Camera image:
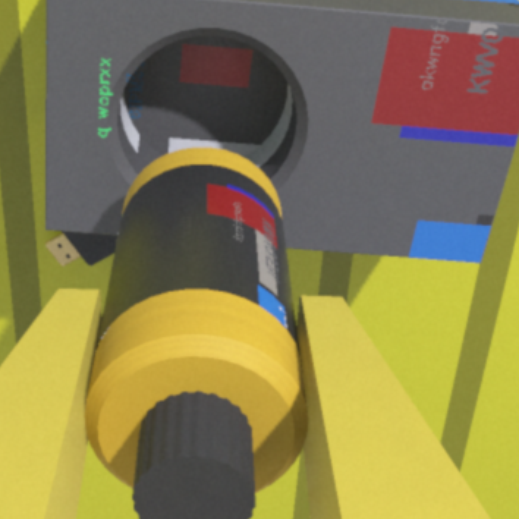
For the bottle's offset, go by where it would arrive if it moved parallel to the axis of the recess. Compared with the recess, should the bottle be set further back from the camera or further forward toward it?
Further forward
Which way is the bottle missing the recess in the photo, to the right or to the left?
It's missing it to the left.
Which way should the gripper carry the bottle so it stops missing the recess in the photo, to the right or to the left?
It should carry it to the right.
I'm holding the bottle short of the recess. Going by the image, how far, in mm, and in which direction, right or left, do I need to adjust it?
2 mm, right
